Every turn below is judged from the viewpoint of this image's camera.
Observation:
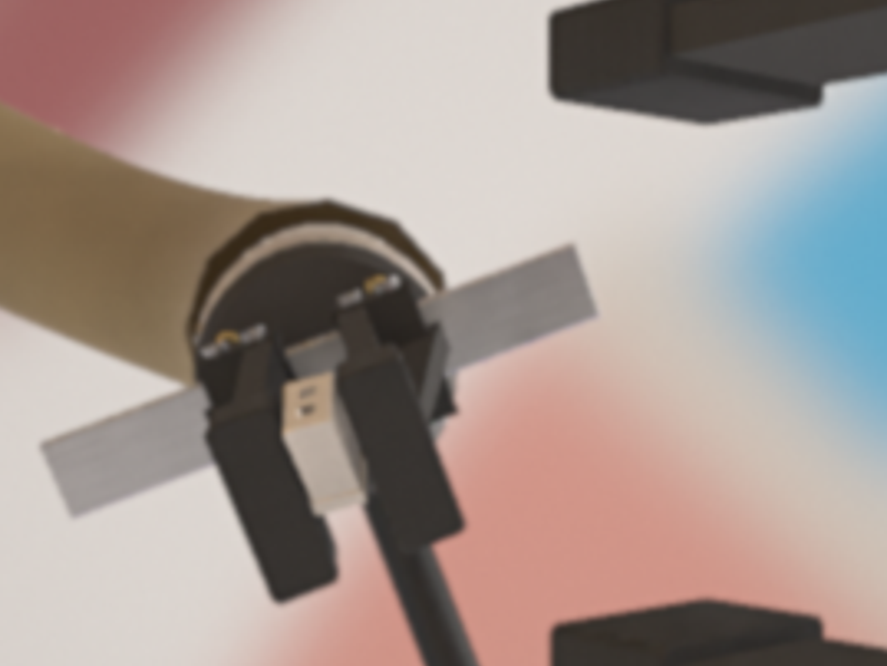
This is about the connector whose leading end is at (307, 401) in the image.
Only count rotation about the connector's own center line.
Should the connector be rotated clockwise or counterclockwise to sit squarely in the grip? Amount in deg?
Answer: counterclockwise, 11°
